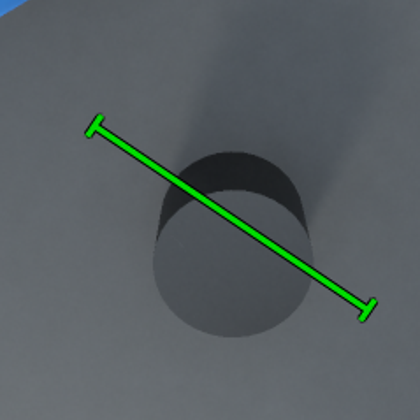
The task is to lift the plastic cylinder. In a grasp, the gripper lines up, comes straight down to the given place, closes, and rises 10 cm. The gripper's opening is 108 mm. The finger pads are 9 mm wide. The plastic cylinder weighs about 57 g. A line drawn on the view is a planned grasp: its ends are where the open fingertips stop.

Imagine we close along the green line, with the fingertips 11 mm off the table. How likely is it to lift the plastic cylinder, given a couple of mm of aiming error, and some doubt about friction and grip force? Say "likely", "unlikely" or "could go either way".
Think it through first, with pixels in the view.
Open fingertips: (94, 125) and (367, 310)
Way in: clear.
The fingers overlap it by 24 mm from their tips.
Width at the pads: 47 mm
Once gripped, the pads press on it head-on.
Weight: about 57 g
Center of mass: (232, 244), 5 mm horizontally from the middle of where it's gripped
The pads can hold that.
Answer: likely
